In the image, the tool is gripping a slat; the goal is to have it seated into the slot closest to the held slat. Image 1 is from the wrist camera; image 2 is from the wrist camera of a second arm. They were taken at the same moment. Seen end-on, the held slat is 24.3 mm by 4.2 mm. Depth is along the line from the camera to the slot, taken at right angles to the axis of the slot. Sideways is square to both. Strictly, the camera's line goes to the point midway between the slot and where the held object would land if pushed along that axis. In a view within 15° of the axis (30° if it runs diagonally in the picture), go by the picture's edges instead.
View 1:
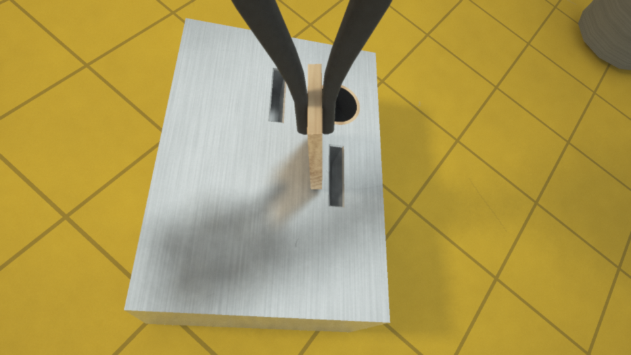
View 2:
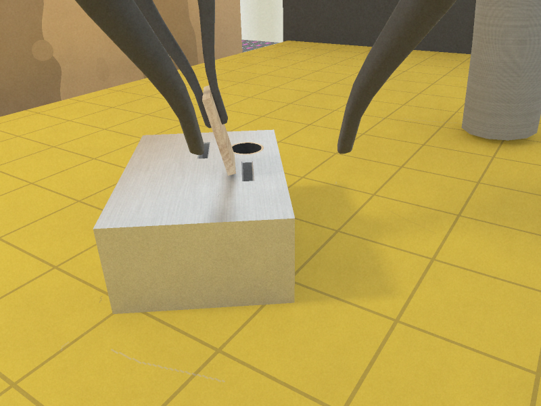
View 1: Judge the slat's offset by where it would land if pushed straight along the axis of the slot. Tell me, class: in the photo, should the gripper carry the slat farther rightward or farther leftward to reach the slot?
It should carry it farther rightward.

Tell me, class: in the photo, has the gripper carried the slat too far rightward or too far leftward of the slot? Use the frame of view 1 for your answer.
It has carried it too far leftward.

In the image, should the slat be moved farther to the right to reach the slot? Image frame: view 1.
Yes

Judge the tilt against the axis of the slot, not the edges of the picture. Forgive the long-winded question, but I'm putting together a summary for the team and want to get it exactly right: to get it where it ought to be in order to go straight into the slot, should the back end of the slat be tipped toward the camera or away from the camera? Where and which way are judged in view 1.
Away

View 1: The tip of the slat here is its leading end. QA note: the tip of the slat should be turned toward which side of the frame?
Left

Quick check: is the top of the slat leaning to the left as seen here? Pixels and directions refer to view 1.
Yes.

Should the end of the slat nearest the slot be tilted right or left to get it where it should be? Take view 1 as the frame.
left
